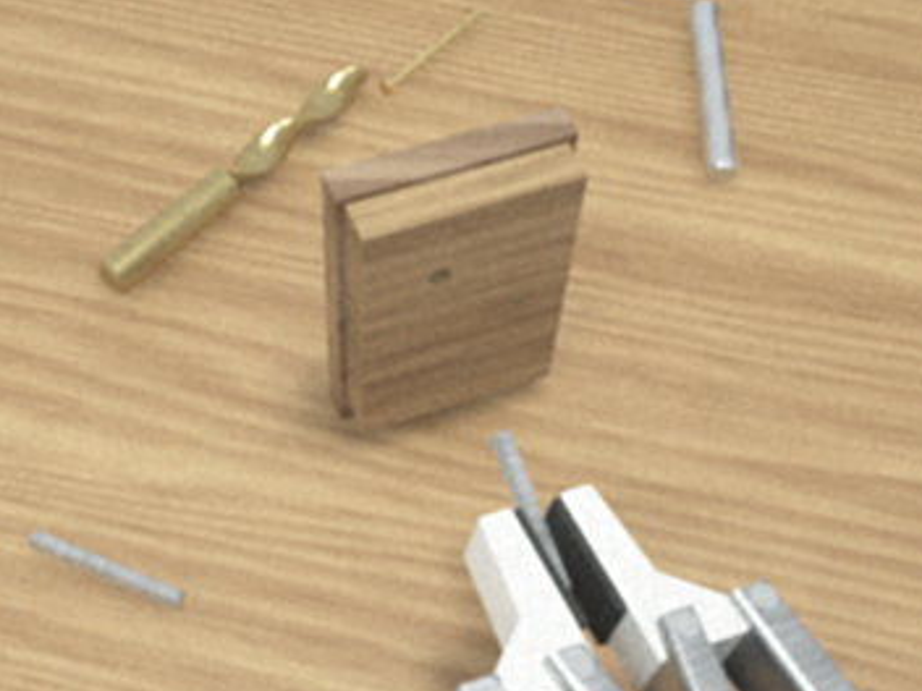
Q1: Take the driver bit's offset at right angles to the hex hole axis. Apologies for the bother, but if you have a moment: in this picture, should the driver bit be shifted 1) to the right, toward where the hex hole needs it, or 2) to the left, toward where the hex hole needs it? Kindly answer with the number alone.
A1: 1
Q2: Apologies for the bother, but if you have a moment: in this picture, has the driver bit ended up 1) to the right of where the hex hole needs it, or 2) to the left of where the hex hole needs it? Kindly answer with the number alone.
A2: 2
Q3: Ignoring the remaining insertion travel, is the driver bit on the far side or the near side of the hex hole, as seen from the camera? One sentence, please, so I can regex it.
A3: It is on the far side.
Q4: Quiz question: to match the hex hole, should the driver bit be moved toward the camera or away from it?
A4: Toward it
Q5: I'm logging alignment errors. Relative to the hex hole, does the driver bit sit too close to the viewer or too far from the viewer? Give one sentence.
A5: It sits too far from the viewer.
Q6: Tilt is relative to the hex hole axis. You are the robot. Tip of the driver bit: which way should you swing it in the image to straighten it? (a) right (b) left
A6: b
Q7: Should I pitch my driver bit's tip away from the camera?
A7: No.
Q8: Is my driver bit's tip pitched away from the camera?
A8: Yes.
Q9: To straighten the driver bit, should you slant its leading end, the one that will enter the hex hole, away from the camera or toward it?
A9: toward
